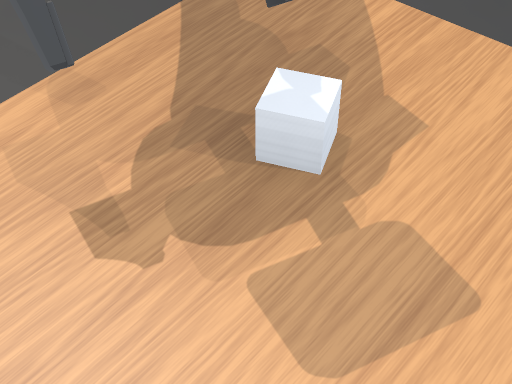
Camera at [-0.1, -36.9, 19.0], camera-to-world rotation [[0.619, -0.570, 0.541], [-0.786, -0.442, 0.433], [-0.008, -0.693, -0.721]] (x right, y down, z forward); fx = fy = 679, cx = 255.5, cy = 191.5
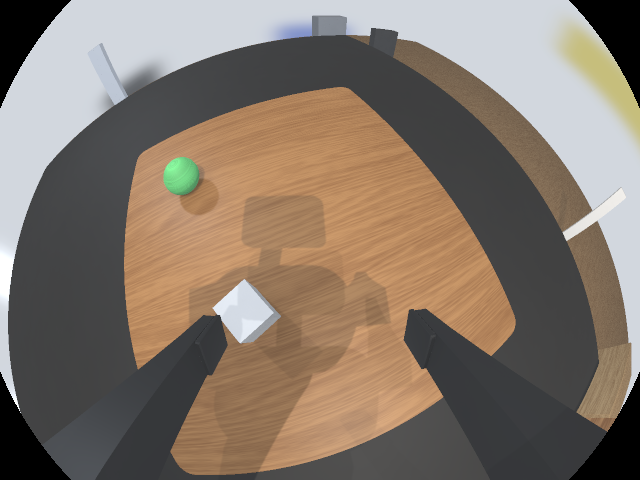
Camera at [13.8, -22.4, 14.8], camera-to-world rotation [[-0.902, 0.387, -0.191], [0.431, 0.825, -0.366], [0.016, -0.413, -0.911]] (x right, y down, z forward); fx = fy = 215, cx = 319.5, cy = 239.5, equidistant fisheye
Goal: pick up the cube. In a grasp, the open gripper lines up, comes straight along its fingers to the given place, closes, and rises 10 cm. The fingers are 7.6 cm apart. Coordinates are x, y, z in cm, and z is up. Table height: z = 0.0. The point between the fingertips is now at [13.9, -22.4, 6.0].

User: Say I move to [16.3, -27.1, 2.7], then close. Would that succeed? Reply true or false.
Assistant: false
